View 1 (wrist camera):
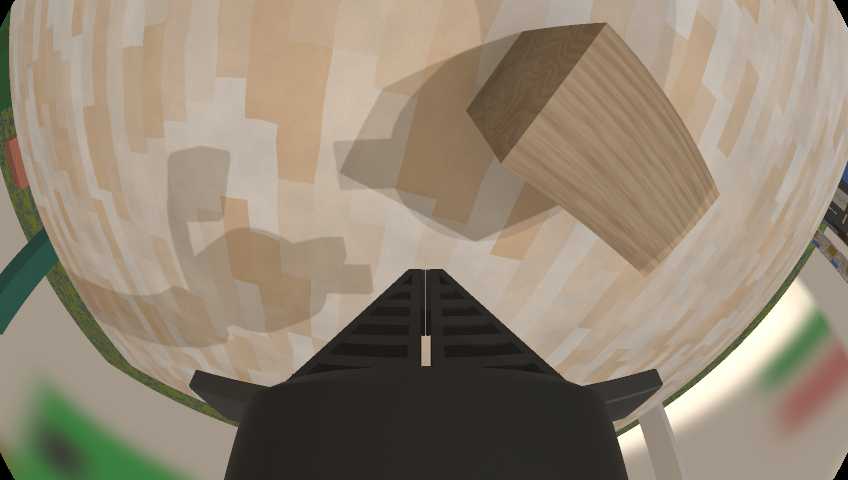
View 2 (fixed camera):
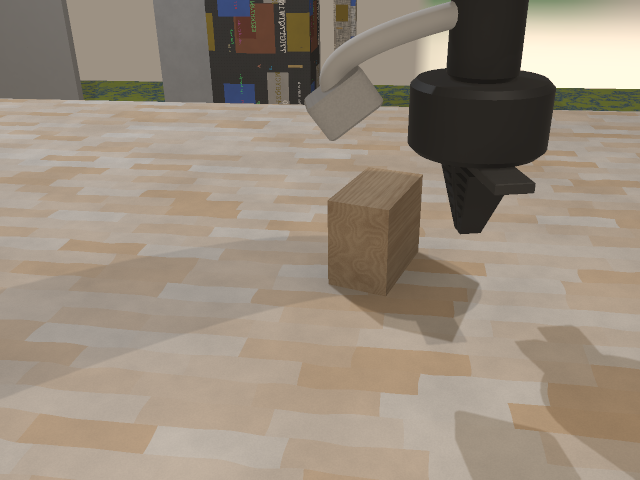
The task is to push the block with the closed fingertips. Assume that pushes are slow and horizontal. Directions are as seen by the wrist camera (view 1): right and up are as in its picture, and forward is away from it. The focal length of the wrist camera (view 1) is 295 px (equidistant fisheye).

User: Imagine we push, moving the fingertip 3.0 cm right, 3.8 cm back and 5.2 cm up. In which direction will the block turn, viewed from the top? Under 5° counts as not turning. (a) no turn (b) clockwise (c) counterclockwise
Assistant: b

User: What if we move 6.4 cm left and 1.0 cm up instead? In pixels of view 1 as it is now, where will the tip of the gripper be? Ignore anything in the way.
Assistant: (257, 253)

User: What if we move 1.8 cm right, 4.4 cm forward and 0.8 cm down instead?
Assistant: (460, 285)

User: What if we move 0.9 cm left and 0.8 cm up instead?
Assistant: (400, 258)

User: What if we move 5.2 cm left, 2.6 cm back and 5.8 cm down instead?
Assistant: (273, 451)
